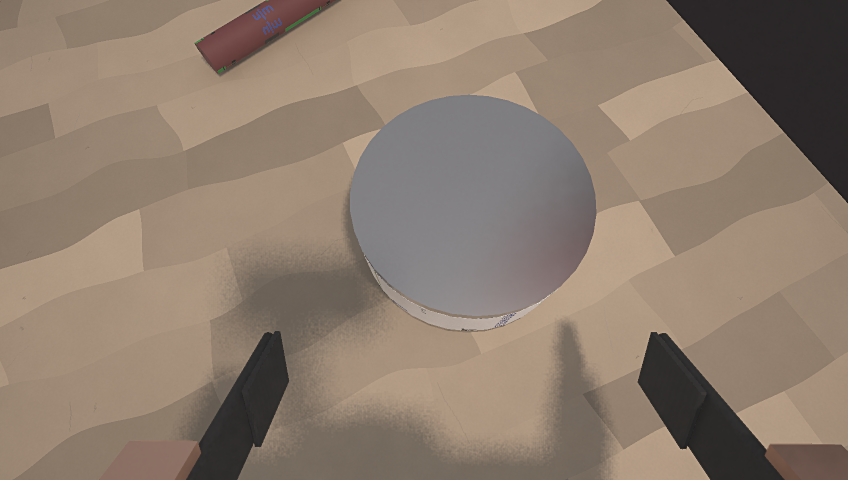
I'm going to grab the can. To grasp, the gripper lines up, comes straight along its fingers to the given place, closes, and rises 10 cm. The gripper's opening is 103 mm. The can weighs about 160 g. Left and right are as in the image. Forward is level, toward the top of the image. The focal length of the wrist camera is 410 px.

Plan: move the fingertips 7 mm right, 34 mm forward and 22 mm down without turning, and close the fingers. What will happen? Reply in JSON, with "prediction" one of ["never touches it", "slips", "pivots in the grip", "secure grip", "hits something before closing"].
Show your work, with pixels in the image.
Open fingertips: [334, 267] and [615, 267]
Their height above the table: 18 mm
Way in: clear.
The fingers overlap it by 27 mm from their tips.
Width at the pads: 78 mm
Once gripped, the pads press on it about 25° from head-on.
Weight: about 160 g
Center of mass: [467, 214]
The pads can hold that.
Answer: {"prediction": "secure grip"}

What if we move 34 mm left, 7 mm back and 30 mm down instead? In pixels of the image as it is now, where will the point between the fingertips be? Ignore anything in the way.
[361, 385]
